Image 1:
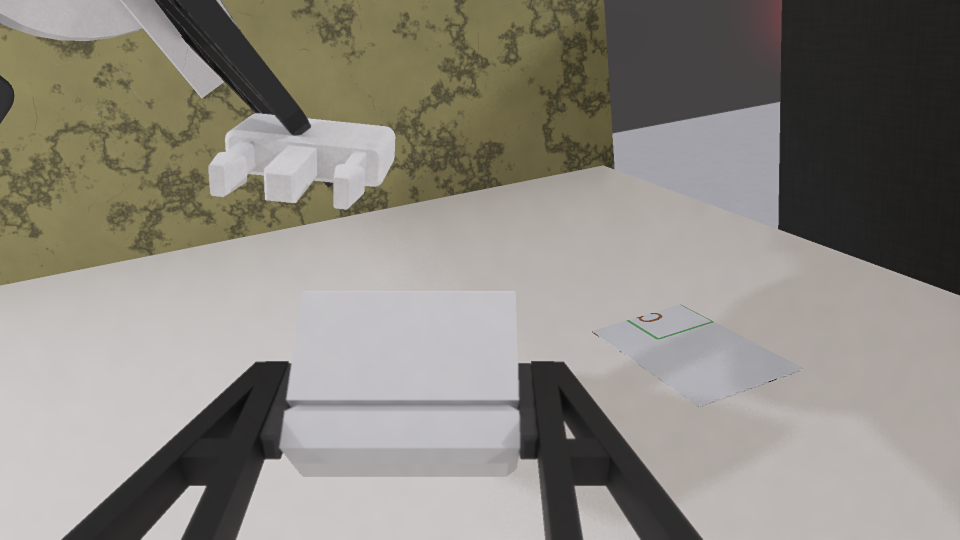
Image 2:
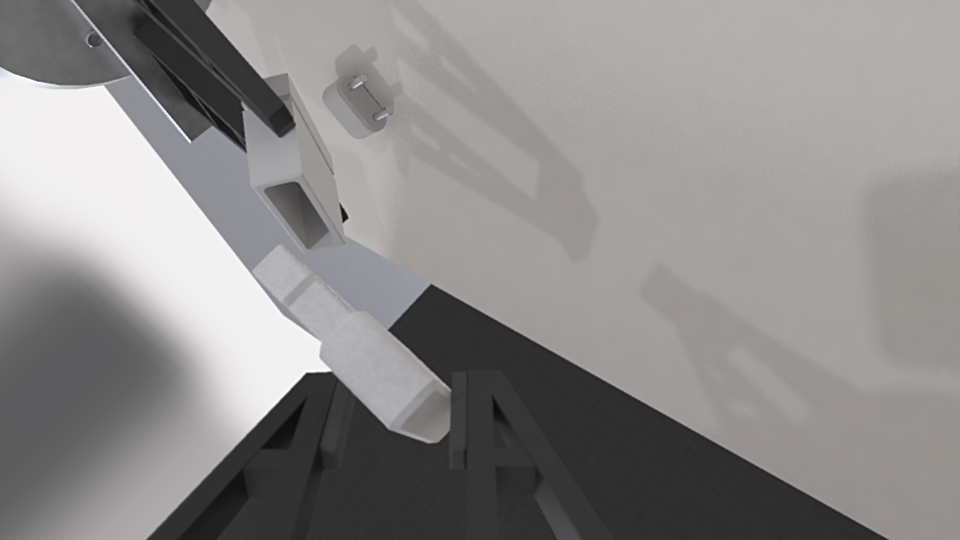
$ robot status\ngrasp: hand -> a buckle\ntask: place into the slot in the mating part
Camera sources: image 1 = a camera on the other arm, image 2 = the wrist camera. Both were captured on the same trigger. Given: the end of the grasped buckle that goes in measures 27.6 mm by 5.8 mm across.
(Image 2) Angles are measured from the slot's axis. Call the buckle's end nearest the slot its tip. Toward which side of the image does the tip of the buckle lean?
Left
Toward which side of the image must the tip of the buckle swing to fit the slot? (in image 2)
Right
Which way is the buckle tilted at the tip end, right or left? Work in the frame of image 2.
Left
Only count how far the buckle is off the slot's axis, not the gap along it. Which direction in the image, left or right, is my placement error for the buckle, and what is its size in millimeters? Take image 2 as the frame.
Left, 3 mm
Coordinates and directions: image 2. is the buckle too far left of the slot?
yes
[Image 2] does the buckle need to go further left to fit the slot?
no
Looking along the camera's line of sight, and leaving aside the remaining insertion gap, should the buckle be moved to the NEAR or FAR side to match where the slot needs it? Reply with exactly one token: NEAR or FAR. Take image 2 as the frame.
FAR
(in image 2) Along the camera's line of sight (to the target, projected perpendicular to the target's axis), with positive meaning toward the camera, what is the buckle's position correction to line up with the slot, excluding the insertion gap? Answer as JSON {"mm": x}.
{"mm": -25}
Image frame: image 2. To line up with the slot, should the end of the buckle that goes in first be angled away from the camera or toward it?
toward
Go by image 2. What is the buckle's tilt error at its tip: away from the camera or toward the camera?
The tip is off by 6° away from the camera.
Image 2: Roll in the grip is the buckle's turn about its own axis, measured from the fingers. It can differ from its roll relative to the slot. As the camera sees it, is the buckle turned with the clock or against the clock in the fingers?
against
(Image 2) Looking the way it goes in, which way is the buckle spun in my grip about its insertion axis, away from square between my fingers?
Counterclockwise
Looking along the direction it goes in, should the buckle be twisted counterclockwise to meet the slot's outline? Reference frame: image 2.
No.
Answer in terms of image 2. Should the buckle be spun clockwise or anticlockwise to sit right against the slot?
clockwise
